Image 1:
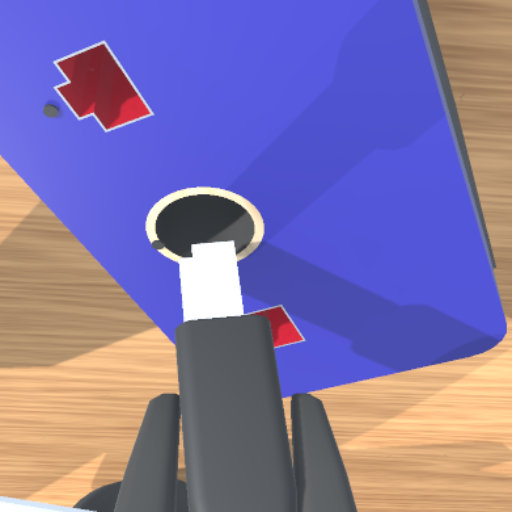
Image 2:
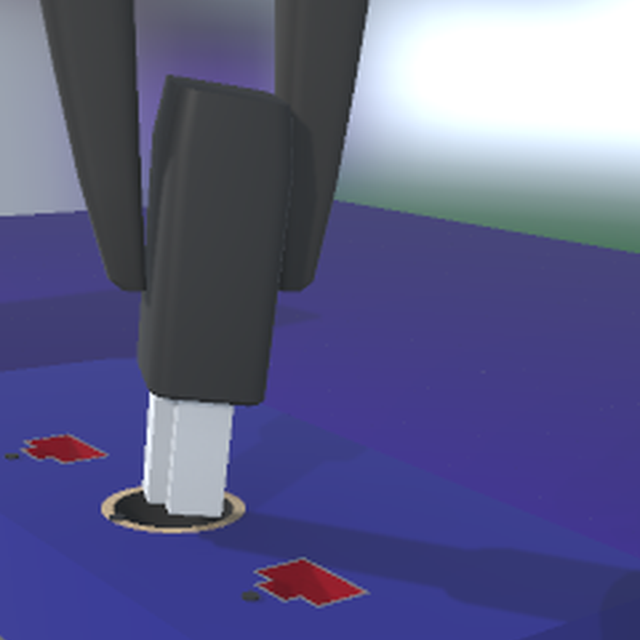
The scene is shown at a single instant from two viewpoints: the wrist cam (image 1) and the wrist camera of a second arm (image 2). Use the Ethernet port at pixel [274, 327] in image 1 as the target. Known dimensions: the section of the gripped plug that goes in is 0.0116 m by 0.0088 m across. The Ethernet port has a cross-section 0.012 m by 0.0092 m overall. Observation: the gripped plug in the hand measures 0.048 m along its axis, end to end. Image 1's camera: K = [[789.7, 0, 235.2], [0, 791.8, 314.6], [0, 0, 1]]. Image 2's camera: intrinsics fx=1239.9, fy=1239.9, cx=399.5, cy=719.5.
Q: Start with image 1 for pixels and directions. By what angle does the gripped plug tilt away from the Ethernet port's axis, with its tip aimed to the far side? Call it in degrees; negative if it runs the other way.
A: -3
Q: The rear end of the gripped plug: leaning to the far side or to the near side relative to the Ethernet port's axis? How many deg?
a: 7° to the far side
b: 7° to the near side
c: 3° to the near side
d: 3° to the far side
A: d
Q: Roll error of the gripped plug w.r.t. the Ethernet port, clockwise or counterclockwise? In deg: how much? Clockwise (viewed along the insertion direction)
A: 24° clockwise
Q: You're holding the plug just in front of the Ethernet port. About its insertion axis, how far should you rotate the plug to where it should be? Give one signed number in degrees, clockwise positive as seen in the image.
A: -24°
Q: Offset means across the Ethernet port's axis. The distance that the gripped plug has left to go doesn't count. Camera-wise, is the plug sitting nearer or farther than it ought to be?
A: nearer
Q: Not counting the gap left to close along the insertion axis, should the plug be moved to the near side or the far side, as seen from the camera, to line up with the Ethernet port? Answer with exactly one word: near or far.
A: far
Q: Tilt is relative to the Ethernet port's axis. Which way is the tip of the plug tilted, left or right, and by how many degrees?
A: Left, 6 degrees
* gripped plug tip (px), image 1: [213, 263]
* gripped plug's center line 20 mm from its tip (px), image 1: [226, 372]
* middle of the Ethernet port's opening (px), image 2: [310, 581]
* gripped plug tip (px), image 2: [188, 498]
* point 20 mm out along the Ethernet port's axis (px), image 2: [314, 412]
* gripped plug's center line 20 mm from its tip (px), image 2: [203, 342]
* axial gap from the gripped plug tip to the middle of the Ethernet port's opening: 2.9 mm
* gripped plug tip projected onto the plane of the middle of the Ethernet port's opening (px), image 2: [188, 520]
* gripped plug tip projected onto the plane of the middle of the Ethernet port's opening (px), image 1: [213, 250]
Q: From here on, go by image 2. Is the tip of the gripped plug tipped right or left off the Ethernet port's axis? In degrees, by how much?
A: 7° left
